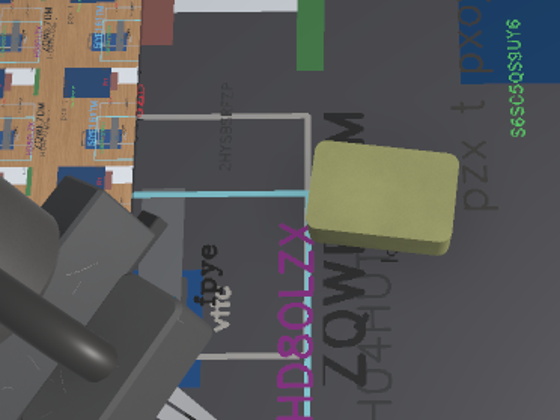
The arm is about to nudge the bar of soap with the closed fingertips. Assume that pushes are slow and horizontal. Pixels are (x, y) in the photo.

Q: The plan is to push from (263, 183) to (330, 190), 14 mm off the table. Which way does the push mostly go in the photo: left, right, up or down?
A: right

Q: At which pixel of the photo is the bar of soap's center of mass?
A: (382, 198)

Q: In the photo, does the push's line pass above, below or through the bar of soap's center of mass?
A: Through it

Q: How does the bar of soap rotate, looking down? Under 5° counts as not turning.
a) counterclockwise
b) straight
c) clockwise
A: b
